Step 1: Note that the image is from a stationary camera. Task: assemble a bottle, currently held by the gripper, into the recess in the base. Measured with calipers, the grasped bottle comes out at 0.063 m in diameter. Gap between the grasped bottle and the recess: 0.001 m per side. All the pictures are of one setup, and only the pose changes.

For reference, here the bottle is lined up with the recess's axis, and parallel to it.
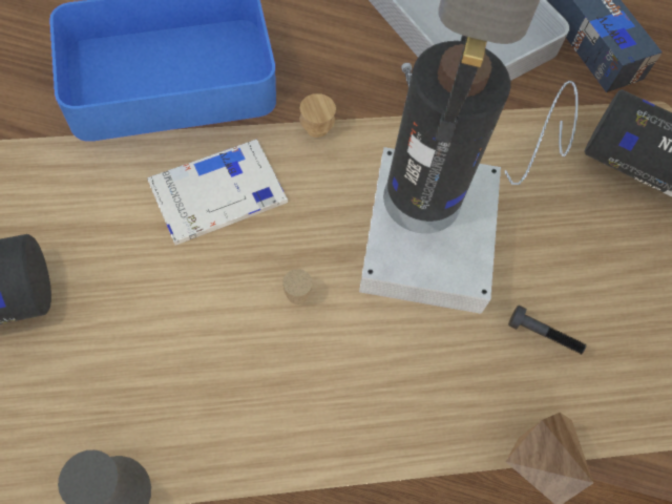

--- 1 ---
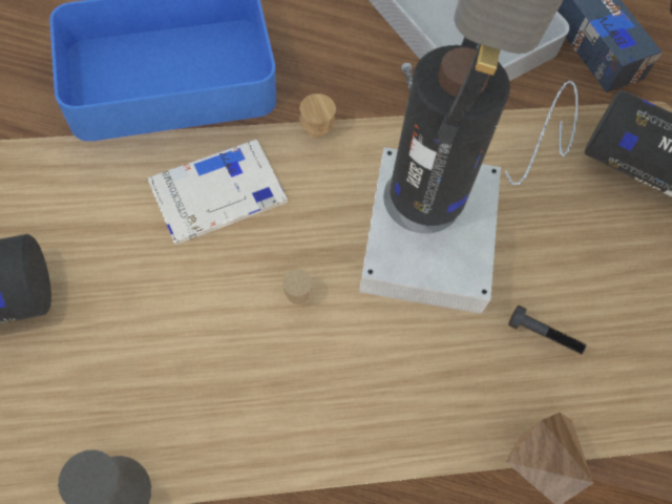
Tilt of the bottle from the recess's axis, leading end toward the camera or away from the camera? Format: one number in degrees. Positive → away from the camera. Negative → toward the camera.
-2
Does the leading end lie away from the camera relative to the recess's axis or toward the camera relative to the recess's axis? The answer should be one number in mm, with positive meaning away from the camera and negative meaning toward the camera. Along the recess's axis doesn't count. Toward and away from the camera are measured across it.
0.0
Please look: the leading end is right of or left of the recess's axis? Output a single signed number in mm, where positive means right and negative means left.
2.9
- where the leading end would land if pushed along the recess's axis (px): [425, 199]
